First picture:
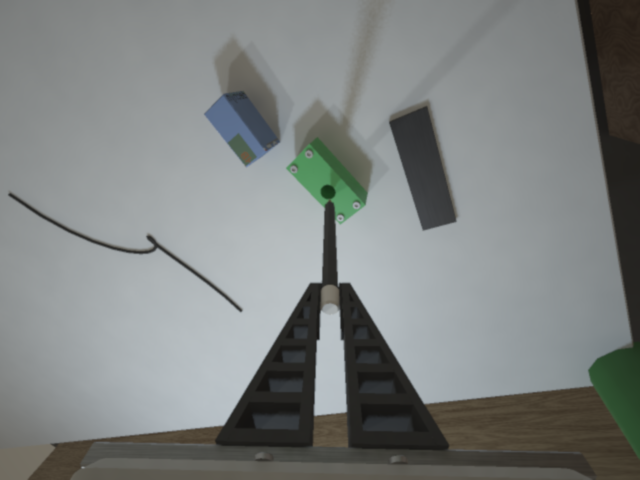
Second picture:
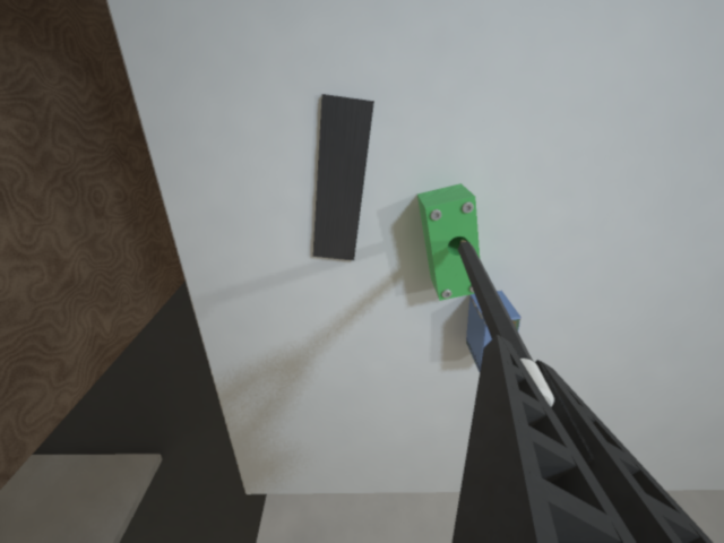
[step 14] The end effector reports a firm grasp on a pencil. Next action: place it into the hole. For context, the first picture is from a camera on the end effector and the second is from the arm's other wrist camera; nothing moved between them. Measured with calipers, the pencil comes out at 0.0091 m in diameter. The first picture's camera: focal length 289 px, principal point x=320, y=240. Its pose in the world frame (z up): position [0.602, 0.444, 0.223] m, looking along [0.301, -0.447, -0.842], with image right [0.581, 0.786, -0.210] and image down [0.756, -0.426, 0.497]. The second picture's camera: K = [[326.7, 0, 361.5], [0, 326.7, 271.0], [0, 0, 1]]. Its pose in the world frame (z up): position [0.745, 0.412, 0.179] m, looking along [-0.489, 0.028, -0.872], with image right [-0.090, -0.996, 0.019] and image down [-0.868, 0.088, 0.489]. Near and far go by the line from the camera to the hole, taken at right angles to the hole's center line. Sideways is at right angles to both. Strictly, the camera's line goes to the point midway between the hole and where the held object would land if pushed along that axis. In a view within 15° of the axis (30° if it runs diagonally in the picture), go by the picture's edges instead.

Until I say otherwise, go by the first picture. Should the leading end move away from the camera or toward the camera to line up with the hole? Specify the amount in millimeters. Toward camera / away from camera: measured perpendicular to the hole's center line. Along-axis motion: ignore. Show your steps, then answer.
The first picture: leading end at x=329, y=199, hole at x=327, y=192
The second picture: leading end at x=462, y=240, hole at x=458, y=246
Let g be the gap along the axis, d the offset away from the first picture's camera, and s the offset to the right in the first picture
s ≈ 4.3 mm
In the first picture it looks 5.0 mm out along the axis: 0.4 g + 0.92 d - 0.02 s = 5.0
In the second picture it looks -1.5 mm out along the axis: 0.5 g + 0.03 d - 0.86 s = -1.5
Solving: g = 4.2 mm, d = 3.7 mm
Final answer: Toward, 3.7 mm

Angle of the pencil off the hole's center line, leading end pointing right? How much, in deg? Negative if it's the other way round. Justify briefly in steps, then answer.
Leading end at x=329, y=199
50 mm back along its center line: x=329, y=226
If it were straight, that would be at x=317, y=226
The difference has a component of 11.6 px right
At about 1.39 px/mm, that's 11.6 / 1.39 = 8.3 mm
Its tail end leans asin(8.3 / 50) = 10° that way, so its leading end points left
Final answer: -10

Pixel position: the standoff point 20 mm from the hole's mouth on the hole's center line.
x=323, y=201

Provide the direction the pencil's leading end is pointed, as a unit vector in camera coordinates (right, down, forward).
[0.03, -0.51, 0.86]

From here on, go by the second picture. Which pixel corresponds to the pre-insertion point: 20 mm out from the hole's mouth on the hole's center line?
x=467, y=260

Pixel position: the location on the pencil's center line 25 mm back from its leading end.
x=468, y=254

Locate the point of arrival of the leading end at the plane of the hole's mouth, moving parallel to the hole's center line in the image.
x=460, y=238

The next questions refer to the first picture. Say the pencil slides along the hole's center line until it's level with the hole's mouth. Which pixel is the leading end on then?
x=330, y=197

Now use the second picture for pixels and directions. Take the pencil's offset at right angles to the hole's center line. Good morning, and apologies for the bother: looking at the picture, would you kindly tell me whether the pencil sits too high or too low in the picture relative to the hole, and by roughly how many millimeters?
Too high, by 5.6 mm
